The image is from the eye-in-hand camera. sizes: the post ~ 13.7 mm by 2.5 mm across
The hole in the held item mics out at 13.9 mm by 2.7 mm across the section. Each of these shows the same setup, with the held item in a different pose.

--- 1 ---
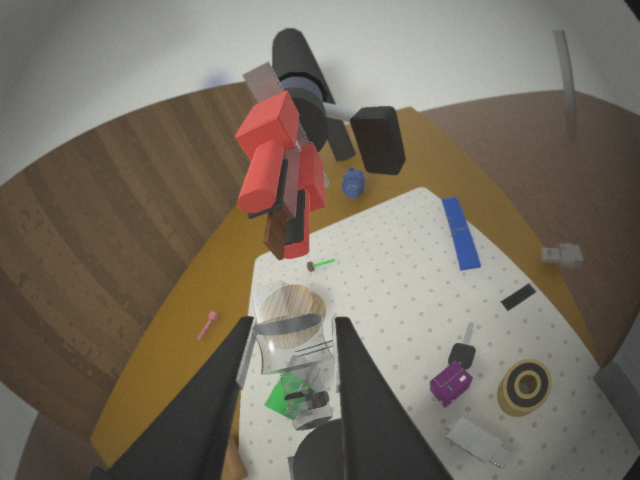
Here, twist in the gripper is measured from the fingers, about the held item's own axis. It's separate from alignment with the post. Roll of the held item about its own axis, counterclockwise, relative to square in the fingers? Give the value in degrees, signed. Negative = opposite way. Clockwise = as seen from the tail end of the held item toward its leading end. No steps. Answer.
21

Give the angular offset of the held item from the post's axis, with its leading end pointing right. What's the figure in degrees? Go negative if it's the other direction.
-16

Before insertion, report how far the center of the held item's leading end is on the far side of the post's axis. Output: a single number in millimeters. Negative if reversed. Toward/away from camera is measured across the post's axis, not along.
7

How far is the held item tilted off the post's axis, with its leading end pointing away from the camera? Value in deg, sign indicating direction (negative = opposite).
-6

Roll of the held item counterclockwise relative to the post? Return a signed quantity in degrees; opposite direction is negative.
1
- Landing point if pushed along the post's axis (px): (283, 262)
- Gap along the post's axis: 16 mm

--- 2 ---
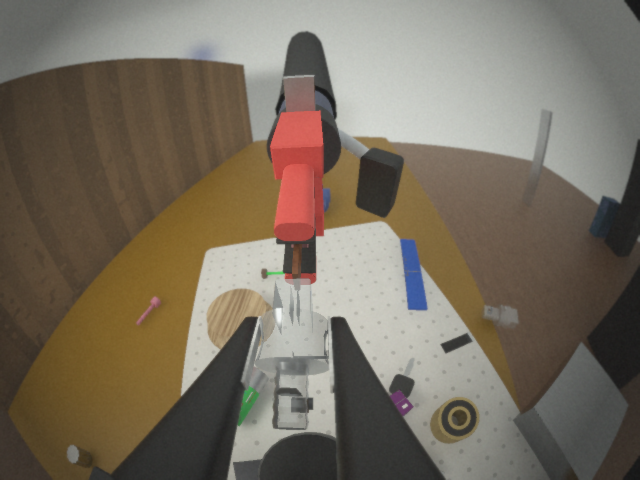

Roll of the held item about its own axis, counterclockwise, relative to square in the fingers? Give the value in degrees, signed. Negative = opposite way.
0

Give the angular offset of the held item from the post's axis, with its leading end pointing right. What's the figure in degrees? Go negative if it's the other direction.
0

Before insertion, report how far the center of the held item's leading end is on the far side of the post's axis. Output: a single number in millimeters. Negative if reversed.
0

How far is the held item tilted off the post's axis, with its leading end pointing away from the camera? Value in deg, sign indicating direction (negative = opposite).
0

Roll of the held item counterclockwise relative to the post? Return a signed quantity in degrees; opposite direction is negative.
0
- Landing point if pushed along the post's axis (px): (296, 282)
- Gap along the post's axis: 6 mm

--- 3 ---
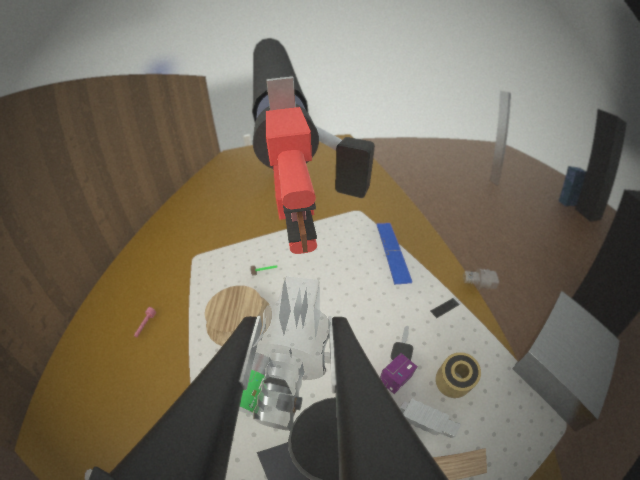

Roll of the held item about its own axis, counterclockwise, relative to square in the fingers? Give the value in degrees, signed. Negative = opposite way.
0

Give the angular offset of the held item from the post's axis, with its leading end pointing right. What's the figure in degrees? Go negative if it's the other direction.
18

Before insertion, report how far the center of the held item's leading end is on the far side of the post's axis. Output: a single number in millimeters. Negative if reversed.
-2

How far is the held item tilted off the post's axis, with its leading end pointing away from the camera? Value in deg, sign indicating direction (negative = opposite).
9

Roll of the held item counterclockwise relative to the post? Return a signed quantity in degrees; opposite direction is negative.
0
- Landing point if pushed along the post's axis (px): (295, 243)
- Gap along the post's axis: 31 mm

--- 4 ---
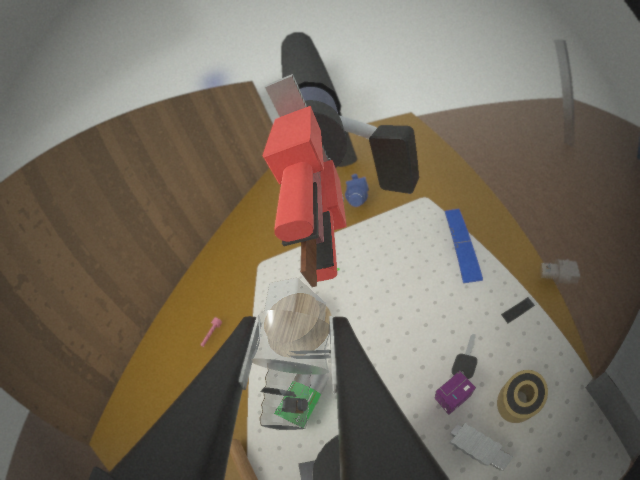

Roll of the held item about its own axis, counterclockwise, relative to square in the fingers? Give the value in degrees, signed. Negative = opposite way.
26

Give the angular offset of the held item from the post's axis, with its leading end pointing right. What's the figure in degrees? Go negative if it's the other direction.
5

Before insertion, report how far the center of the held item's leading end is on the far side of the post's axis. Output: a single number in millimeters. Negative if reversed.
-1

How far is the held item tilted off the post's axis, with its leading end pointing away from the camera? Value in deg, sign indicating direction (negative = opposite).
-3

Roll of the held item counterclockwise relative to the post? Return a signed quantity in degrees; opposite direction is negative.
7
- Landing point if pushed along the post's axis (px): (299, 278)
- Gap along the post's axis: 7 mm

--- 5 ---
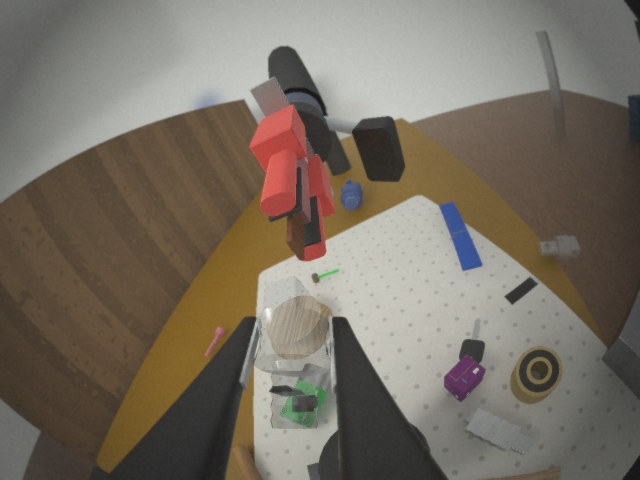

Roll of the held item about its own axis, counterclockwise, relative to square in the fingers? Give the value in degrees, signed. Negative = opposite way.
21

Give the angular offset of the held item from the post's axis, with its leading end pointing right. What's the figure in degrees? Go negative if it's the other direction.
0

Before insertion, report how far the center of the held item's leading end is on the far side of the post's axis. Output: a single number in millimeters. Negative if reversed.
7

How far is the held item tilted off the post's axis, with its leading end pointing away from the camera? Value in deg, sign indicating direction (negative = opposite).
0

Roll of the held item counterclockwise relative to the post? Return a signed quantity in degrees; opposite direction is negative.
-1
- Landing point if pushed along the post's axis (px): (293, 261)
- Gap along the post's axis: 19 mm

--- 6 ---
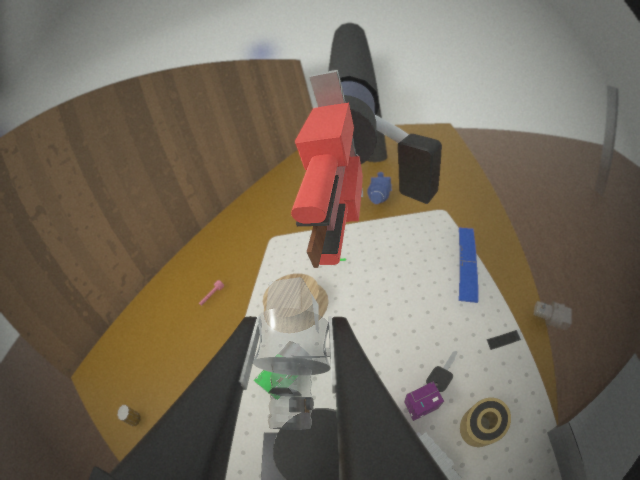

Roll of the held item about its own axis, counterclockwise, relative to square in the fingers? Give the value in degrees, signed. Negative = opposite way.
14

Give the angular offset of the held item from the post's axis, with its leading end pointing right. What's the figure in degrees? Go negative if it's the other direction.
-11

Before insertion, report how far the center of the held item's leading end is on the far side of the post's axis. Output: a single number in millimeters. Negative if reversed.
-6

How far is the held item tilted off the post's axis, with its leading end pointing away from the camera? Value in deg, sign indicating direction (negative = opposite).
5

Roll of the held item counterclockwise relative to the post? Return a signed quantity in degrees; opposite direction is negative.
1
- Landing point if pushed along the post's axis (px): (306, 251)
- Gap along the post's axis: 22 mm

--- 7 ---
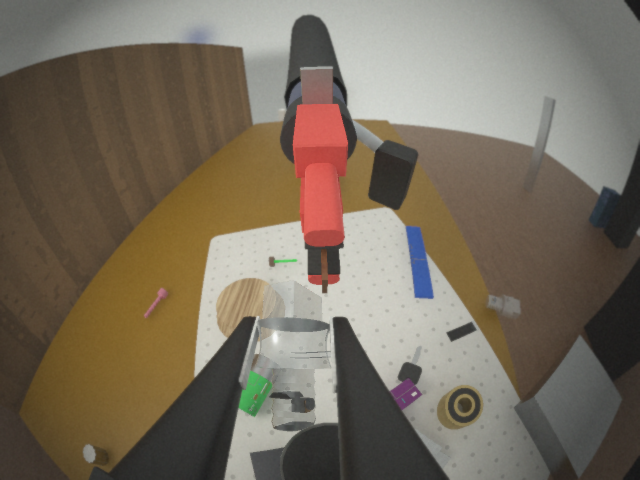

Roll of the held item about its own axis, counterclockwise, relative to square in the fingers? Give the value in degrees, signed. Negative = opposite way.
24

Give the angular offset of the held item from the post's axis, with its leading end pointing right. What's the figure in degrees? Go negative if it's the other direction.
-1

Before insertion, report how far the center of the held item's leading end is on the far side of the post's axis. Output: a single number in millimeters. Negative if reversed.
-5

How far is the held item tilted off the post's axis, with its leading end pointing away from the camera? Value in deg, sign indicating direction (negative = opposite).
-7

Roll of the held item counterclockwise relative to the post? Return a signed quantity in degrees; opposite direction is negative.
25
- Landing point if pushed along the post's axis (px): (295, 282)
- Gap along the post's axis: 5 mm

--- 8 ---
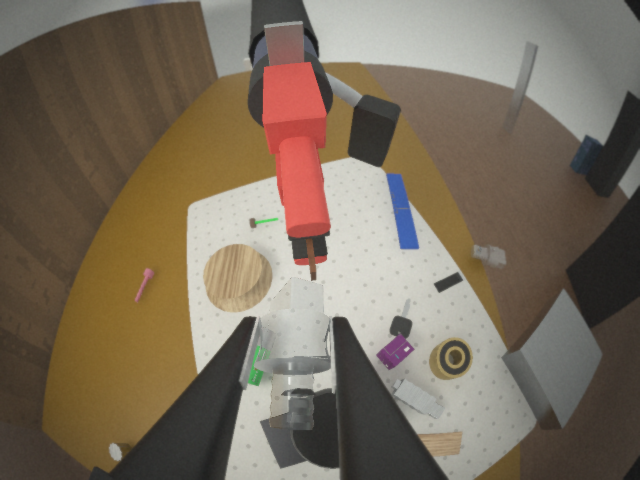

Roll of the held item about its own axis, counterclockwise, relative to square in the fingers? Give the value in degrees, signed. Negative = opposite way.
-30

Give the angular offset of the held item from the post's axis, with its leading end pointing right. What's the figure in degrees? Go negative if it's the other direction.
7

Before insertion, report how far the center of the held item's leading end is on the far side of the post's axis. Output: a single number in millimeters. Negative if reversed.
2

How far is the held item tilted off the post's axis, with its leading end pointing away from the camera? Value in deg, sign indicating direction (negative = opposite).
18

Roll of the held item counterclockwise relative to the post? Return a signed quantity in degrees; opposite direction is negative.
-30
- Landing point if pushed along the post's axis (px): (293, 280)
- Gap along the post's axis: 6 mm
